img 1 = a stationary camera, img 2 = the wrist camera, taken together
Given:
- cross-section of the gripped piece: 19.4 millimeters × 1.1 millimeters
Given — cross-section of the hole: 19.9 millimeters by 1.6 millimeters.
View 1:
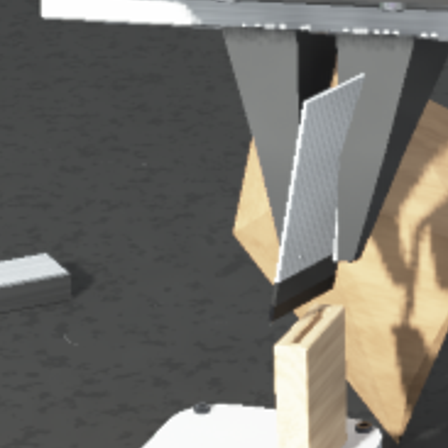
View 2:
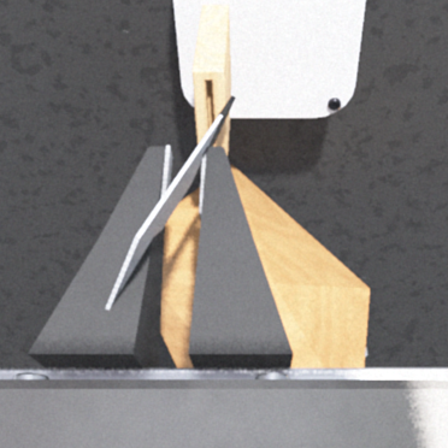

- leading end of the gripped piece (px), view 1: [301, 303]
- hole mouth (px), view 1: [310, 325]
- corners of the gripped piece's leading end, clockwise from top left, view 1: [268, 319], [330, 286], [333, 288], [272, 322]
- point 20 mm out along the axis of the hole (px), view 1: [308, 235]
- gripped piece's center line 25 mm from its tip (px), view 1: [318, 205]
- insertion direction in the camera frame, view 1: [0.06, 0.87, 0.48]
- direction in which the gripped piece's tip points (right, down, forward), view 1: [-0.09, 0.71, 0.70]
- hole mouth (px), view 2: [210, 116]
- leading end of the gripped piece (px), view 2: [218, 130]
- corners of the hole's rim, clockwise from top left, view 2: [204, 80], [212, 80], [216, 149], [209, 149]
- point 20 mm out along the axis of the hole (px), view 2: [205, 173]
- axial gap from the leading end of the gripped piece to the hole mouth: 4.4 mm
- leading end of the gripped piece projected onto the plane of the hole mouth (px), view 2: [219, 118]
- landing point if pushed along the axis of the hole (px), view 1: [302, 323]
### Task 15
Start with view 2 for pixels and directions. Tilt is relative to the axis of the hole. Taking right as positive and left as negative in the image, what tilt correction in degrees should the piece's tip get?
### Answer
-15°
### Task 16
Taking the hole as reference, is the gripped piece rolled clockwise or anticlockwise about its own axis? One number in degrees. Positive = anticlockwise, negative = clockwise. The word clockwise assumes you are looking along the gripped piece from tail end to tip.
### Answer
-22
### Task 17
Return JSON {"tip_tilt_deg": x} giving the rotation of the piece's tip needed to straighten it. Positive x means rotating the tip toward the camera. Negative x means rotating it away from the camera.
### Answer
{"tip_tilt_deg": 10}
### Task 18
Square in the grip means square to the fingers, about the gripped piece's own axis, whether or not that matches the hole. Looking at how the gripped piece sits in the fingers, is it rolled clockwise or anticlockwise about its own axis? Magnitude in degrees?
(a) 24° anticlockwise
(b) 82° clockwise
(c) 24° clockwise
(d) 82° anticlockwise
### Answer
c
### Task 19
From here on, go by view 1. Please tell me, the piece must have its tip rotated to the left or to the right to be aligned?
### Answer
To the right.
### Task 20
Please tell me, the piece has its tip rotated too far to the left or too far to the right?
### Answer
Too far to the left.
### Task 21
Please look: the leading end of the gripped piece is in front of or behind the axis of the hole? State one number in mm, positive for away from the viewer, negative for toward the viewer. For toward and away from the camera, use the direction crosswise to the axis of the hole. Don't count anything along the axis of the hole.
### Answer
1.2
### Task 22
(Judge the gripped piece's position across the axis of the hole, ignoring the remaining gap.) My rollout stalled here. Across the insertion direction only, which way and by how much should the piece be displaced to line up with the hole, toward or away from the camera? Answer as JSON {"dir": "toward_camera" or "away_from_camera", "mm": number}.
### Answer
{"dir": "toward_camera", "mm": 1.2}
